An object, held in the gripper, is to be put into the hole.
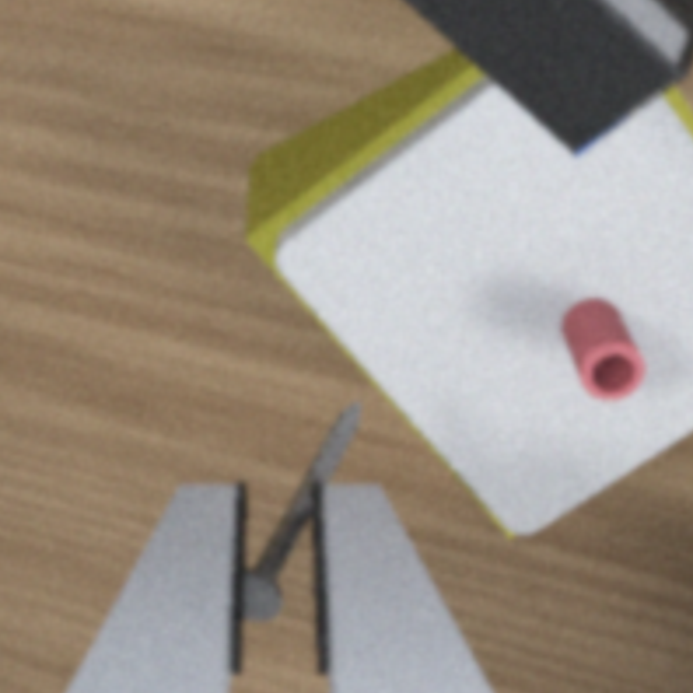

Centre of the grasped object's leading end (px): (358, 402)
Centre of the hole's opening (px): (612, 373)
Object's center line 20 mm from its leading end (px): (309, 491)
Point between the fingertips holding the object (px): (279, 498)
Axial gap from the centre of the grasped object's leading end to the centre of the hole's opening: 3.0 mm
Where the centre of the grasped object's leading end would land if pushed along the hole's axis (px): (357, 391)
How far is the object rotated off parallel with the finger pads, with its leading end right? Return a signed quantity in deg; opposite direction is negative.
19
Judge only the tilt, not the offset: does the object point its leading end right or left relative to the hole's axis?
Right
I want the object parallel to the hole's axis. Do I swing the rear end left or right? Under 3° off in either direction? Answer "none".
Right
